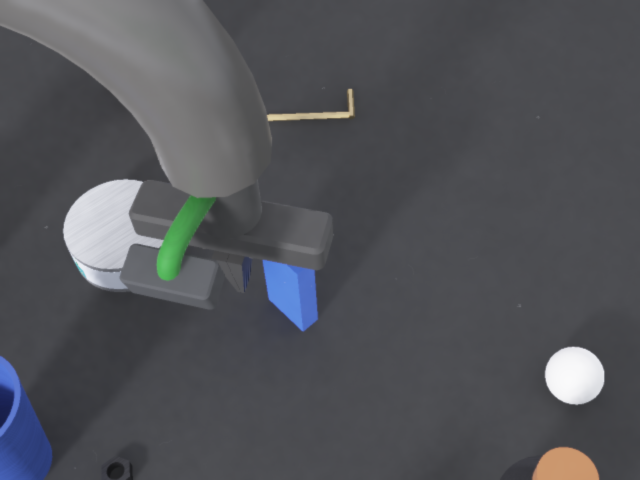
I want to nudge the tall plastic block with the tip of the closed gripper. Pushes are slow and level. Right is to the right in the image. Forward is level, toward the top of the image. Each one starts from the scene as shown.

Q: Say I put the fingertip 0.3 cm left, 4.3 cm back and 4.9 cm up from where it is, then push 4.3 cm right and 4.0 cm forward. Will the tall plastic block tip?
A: Yes

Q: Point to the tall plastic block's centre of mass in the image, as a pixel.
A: (289, 281)

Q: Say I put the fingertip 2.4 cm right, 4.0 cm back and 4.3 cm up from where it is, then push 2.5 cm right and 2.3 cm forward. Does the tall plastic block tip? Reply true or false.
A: true
